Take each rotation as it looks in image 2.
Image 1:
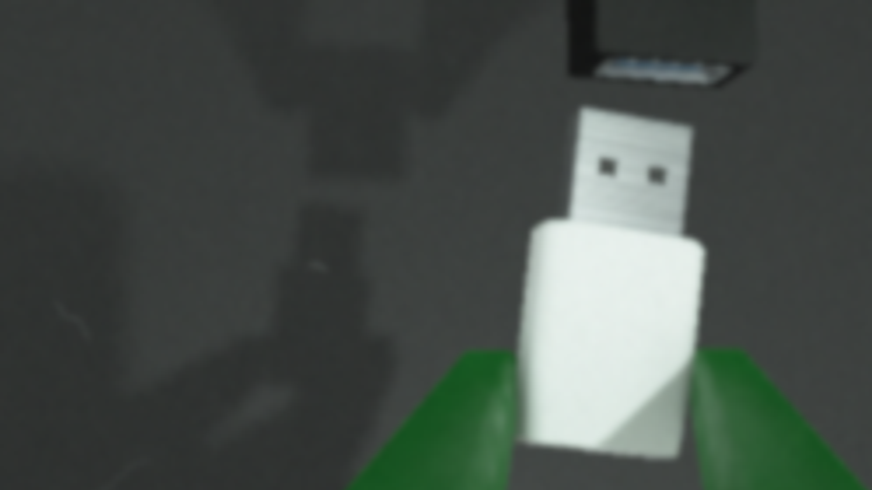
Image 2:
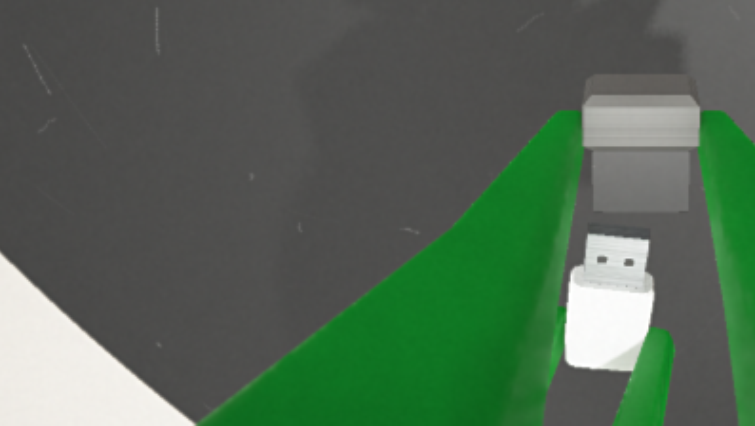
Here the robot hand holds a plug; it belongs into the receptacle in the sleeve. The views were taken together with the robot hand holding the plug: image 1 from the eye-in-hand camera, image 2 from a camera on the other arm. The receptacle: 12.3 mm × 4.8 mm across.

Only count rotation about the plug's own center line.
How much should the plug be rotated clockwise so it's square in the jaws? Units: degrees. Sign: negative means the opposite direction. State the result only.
18
